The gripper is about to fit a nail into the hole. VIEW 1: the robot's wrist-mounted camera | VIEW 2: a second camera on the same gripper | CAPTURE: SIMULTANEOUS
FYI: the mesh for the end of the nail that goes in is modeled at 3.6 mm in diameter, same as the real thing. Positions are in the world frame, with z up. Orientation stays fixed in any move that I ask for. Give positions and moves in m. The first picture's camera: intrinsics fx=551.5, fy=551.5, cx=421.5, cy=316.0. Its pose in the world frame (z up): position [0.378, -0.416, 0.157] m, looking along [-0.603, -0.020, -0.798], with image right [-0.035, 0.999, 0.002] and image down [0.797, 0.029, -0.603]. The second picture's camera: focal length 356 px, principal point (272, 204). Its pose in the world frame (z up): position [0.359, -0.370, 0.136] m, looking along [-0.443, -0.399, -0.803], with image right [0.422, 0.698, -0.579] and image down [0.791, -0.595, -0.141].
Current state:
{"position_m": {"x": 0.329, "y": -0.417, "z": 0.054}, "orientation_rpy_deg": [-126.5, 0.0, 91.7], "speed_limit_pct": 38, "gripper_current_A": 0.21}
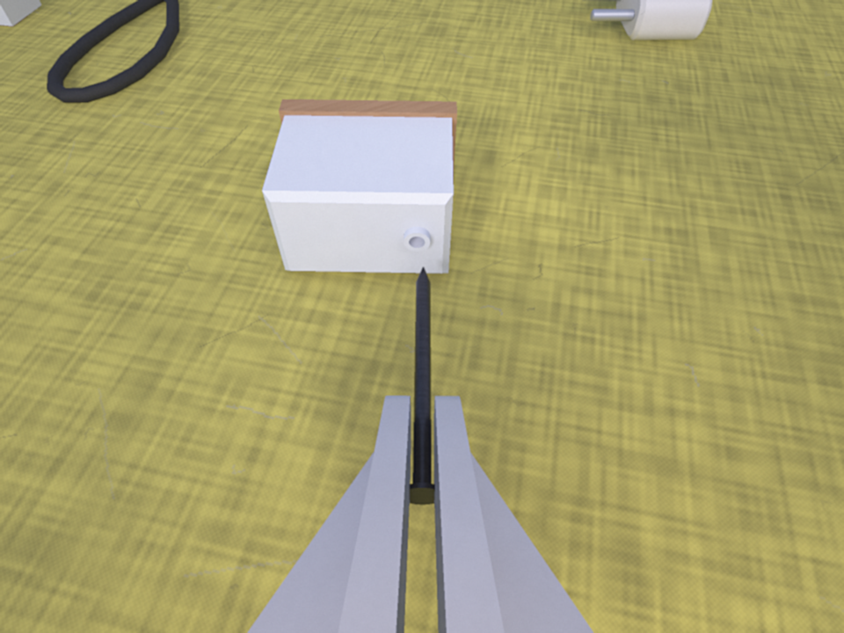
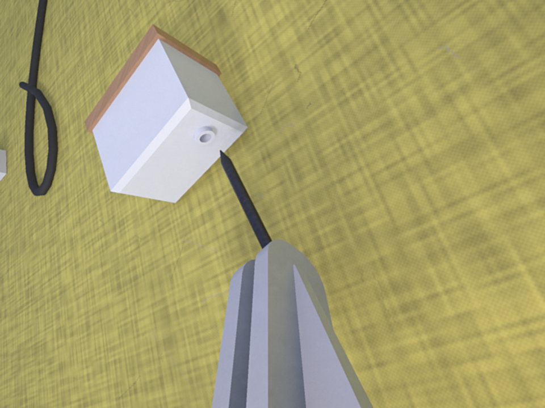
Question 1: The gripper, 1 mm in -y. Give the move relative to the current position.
{"x": 0.000, "y": -0.001, "z": 0.000}

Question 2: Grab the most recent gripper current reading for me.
0.21 A
